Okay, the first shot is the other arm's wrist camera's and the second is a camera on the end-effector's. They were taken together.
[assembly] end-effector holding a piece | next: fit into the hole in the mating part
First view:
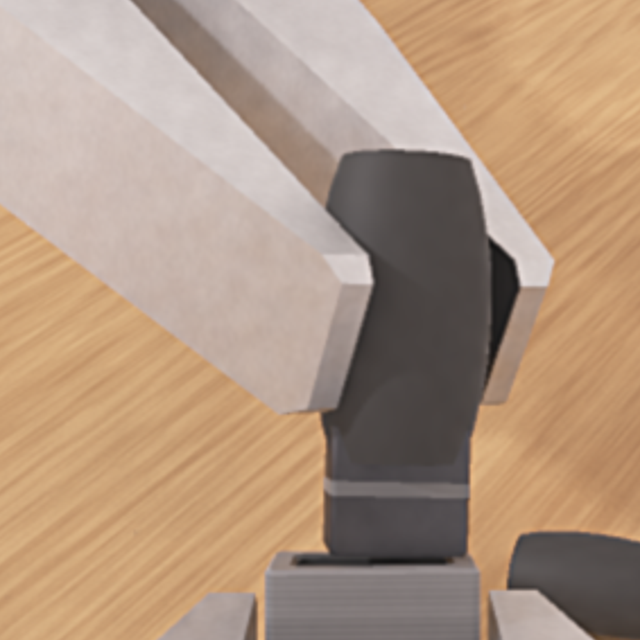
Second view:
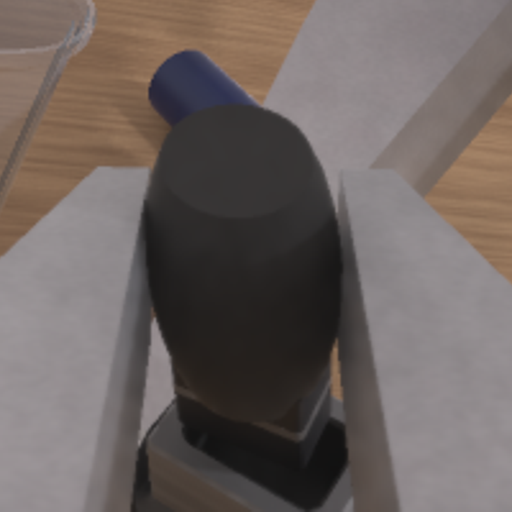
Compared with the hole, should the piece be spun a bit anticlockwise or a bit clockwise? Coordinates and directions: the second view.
clockwise
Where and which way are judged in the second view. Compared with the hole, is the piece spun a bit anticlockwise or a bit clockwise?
anticlockwise
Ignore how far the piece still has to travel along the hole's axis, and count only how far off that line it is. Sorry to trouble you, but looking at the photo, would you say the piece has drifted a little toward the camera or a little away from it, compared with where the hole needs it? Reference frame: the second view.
away
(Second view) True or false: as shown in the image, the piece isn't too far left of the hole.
False
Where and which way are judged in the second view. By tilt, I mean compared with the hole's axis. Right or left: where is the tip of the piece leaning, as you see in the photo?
right
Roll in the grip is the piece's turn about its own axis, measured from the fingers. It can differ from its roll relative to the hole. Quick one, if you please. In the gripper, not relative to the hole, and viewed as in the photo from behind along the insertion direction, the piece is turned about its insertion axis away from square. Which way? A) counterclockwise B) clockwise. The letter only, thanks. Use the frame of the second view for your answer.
B
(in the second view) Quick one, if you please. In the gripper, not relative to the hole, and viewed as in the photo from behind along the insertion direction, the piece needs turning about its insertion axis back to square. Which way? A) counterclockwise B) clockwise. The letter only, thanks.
A
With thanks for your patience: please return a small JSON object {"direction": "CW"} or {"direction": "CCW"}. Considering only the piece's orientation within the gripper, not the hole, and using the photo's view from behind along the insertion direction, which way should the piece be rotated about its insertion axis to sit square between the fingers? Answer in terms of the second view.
{"direction": "CCW"}
